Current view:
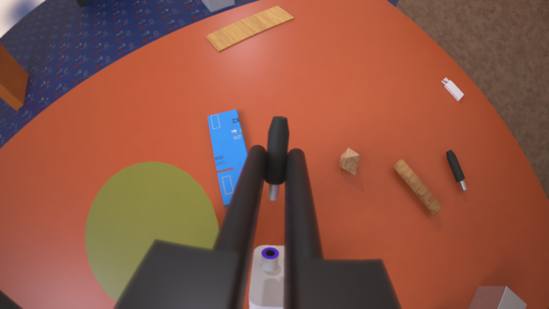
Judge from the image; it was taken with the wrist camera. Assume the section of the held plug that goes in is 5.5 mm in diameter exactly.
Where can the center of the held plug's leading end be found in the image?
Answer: (273, 199)
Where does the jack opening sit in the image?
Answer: (270, 253)
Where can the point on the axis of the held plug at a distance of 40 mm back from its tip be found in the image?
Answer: (279, 123)
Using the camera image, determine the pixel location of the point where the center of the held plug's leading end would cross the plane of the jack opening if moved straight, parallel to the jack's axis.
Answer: (270, 250)
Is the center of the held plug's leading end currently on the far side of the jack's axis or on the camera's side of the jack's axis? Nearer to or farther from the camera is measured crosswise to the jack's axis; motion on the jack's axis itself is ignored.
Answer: far side
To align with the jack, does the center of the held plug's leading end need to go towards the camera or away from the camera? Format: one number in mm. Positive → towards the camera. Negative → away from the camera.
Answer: 2.8
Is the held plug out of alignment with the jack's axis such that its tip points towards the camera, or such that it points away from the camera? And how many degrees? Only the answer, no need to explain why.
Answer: away, 0.1 degrees
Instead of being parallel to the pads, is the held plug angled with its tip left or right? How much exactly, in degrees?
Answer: 0.0 degrees
